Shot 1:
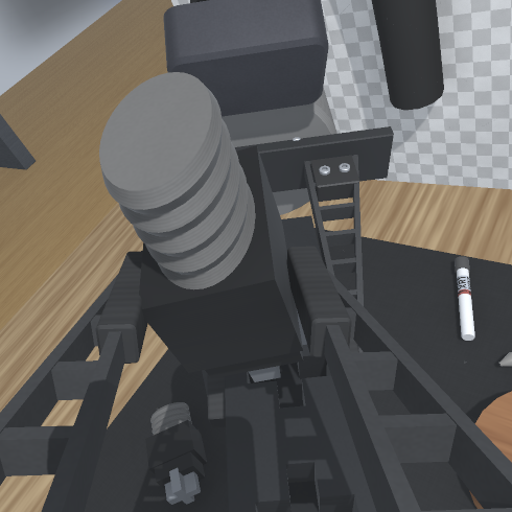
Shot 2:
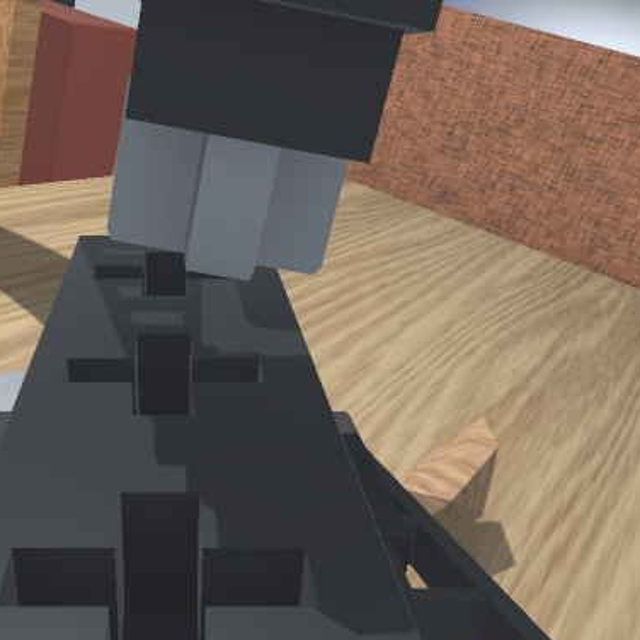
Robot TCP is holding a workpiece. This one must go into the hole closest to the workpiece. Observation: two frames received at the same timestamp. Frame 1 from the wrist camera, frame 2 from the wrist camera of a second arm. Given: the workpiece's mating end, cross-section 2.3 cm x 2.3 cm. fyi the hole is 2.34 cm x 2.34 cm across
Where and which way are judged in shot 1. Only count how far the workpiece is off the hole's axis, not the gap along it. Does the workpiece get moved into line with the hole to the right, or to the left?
right

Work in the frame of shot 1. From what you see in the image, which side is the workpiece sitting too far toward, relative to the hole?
The left

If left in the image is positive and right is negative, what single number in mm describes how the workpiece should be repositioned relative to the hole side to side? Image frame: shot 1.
-5.4 mm

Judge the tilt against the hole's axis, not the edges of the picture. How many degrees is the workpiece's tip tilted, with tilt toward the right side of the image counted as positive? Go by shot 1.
10°

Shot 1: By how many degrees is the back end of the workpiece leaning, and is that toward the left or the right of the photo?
10°, toward the left.

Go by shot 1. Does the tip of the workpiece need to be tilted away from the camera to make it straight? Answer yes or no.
no

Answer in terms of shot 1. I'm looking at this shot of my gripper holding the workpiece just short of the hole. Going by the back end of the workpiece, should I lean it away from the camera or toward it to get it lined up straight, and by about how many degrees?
Away from the camera, 4°
